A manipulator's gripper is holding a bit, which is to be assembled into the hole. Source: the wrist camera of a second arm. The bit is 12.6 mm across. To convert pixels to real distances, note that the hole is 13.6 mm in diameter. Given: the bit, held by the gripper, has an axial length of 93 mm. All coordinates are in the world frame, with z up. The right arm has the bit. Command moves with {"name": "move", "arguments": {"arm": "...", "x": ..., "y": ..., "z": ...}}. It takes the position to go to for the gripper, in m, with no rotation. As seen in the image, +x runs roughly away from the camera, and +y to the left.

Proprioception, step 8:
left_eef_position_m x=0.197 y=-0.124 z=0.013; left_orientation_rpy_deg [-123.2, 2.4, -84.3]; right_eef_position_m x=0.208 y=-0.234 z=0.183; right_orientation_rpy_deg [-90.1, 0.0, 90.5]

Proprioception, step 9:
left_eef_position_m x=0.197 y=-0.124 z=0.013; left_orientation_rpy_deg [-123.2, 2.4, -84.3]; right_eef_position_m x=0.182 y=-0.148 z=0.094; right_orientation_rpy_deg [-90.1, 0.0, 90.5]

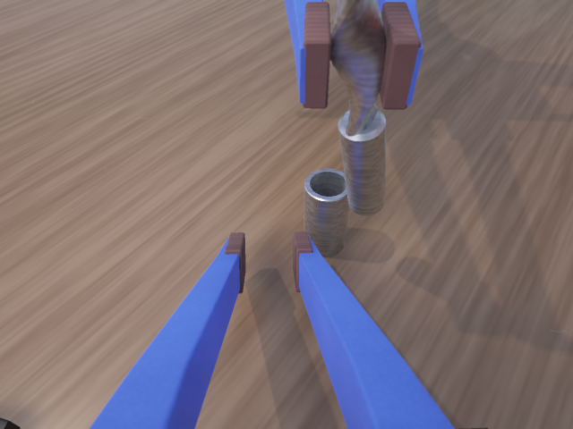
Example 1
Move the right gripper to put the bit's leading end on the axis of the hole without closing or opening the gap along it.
{"name": "move", "arguments": {"arm": "right", "x": 0.192, "y": -0.135, "z": 0.094}}
